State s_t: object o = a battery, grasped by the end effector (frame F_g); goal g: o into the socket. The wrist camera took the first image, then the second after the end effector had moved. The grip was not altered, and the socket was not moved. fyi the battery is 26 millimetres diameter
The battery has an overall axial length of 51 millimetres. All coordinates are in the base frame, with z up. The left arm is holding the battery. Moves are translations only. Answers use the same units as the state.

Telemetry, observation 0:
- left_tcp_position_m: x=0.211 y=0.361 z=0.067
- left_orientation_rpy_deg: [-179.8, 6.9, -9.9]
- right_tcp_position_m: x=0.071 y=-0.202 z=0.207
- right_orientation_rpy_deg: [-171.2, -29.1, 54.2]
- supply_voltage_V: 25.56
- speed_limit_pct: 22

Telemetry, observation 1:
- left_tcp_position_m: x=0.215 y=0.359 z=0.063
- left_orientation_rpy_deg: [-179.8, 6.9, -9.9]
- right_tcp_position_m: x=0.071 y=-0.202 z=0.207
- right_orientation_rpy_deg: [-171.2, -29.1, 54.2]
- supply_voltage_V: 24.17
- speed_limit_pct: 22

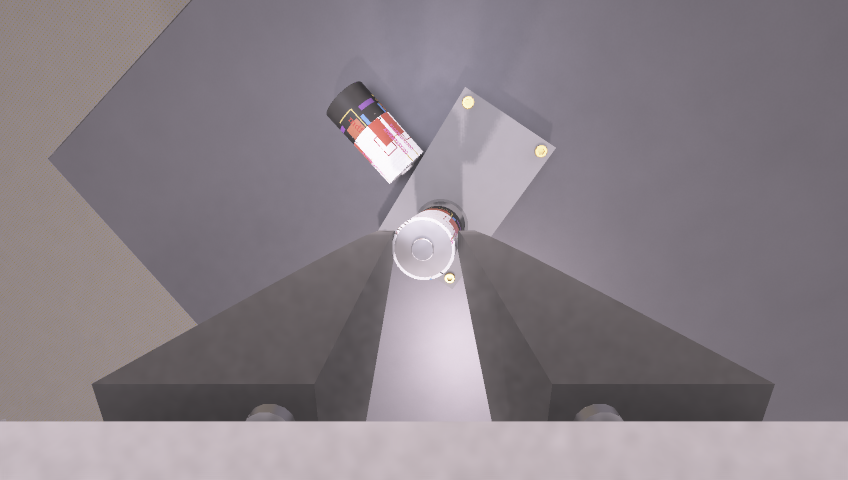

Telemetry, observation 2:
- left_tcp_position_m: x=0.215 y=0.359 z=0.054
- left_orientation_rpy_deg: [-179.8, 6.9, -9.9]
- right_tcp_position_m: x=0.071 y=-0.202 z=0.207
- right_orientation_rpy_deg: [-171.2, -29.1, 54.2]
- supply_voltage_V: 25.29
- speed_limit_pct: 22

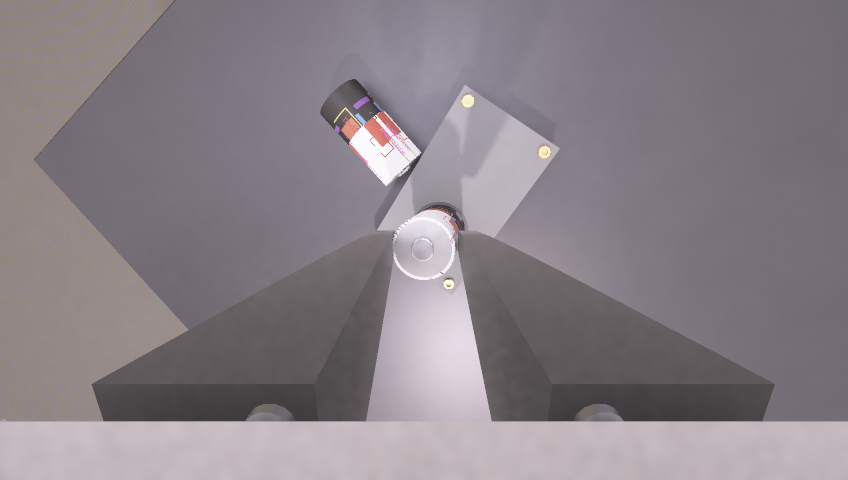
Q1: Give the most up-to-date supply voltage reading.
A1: 25.29 V
